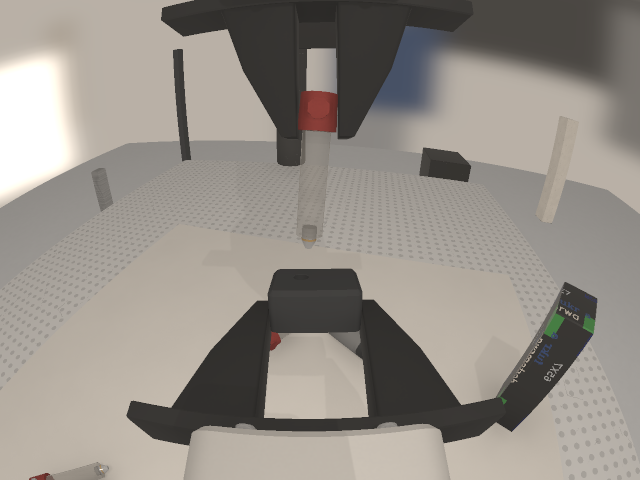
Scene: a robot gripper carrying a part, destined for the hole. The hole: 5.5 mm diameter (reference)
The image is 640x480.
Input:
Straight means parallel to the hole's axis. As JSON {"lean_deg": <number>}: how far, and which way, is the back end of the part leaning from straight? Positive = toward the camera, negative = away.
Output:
{"lean_deg": 2.3}

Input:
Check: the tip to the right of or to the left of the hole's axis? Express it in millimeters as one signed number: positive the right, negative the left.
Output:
2.9

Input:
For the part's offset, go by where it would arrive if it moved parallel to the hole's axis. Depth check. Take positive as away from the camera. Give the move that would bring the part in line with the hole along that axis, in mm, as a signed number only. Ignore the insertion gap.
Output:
-1.9

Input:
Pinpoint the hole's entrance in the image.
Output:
(301, 276)

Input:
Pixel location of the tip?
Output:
(308, 247)

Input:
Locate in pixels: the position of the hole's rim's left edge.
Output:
(293, 277)

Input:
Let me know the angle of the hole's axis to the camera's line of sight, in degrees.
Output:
66.8°

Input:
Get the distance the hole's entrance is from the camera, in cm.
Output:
11.5 cm

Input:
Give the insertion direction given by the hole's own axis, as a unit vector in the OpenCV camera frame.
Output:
[0.01, 0.96, 0.27]

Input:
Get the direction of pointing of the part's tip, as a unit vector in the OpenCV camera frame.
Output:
[-0.07, 0.95, 0.31]

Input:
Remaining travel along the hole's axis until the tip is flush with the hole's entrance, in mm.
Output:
10.5 mm

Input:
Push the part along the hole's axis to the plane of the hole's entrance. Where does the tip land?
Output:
(308, 274)

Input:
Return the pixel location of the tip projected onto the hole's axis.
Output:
(300, 249)
